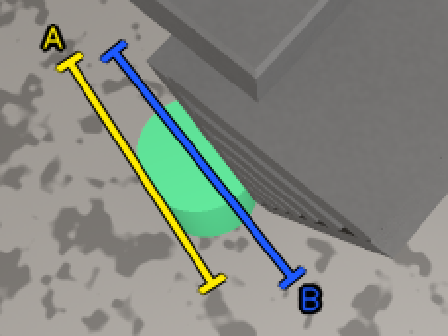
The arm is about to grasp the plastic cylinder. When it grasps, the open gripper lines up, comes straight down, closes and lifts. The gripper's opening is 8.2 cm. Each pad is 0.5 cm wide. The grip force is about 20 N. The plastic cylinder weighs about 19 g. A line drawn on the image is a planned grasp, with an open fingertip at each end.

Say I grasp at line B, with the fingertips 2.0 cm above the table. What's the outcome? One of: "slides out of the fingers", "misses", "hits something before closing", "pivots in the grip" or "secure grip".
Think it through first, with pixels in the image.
Open fingertips: (113, 51) and (292, 278)
Way in: clear.
The fingers overlap it by 0.5 cm from their tips.
Width at the pads: 3.1 cm
Once gripped, the pads press on it head-on.
Weight: about 19 g
Center of mass: (202, 170), 0.0 cm horizontally from the middle of where it's gripped
The pads can hold that.
Answer: secure grip
